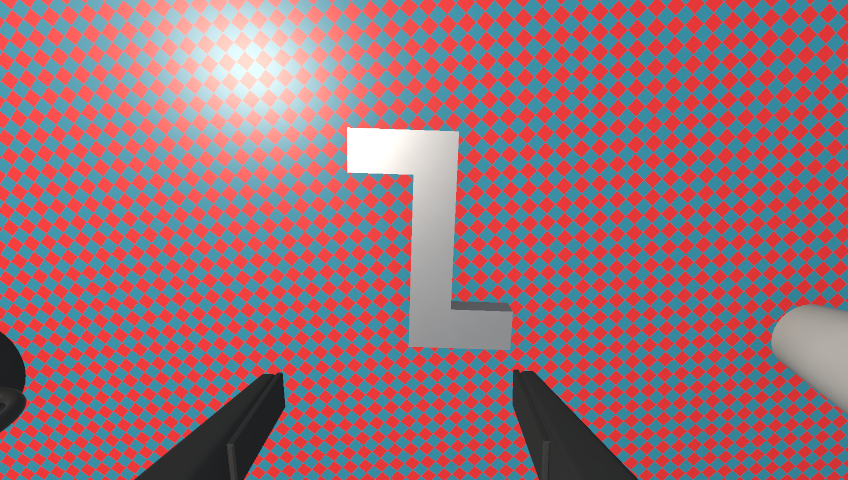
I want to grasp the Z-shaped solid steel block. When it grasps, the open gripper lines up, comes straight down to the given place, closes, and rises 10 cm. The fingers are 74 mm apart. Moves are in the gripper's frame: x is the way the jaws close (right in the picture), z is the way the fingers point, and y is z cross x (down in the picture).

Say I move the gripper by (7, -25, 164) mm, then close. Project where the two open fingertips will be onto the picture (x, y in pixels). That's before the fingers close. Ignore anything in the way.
(369, 231) and (476, 229)

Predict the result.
It's held firmly, and lifts cleanly.
